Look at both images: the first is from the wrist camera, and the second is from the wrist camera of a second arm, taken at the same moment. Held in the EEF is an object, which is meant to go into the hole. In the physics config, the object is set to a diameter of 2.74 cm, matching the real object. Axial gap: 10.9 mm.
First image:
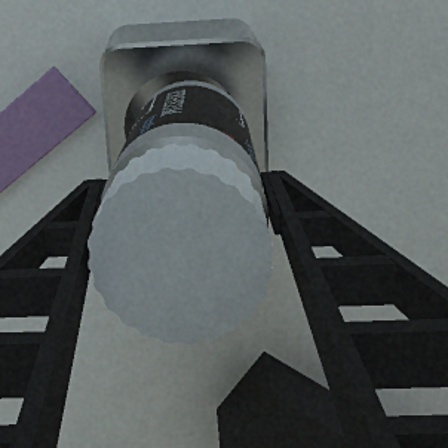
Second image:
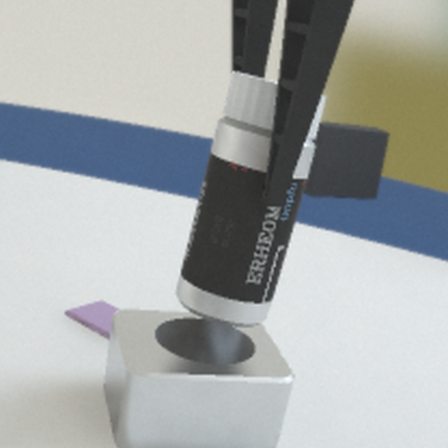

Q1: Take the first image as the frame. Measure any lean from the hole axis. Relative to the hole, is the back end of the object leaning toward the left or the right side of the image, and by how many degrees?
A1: Toward the left side, 3.0 degrees

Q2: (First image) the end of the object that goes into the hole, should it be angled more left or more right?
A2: left

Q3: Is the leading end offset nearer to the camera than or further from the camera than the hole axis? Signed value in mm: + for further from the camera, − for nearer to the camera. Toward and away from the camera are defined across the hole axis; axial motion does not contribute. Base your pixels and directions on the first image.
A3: -2.0

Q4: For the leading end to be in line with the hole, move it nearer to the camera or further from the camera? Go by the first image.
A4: Further

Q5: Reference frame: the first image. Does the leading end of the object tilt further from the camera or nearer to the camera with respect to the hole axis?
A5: Further

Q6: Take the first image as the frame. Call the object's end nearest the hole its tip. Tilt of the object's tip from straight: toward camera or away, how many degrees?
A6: Away, 6.5°
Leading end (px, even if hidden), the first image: [191, 134]
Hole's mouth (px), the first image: [181, 127]
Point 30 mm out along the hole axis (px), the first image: [184, 176]
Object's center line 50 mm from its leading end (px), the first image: [183, 212]
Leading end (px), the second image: [219, 310]
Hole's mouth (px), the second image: [205, 340]
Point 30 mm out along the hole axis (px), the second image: [221, 244]
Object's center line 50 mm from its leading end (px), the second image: [264, 141]
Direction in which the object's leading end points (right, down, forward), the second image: [-0.19, 0.90, 0.39]
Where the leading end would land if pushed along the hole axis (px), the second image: [213, 344]
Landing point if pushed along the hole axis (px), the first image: [190, 119]

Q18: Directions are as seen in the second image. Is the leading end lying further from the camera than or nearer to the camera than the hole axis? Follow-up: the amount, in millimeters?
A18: Nearer, 1.6 mm

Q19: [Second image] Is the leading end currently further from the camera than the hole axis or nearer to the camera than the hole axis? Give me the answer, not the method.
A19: Nearer
